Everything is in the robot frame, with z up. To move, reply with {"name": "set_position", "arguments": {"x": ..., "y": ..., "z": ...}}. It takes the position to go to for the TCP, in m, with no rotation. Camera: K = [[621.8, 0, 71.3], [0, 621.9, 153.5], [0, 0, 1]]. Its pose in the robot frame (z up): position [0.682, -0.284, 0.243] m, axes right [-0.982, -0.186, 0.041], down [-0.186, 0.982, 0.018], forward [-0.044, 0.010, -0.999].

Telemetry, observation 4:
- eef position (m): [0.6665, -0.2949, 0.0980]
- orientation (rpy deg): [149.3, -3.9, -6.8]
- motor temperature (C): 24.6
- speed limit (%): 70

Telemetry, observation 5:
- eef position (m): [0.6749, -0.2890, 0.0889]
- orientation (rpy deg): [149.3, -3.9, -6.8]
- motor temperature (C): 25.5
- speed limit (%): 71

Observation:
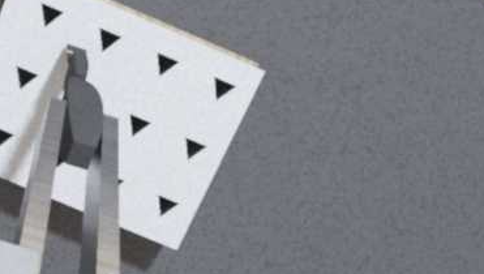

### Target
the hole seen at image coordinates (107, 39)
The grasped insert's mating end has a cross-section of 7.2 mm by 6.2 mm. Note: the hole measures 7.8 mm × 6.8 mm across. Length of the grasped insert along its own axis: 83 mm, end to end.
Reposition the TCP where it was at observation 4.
{"name": "set_position", "arguments": {"x": 0.6665, "y": -0.2949, "z": 0.0980}}

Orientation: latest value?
[149.3, -3.9, -6.8]
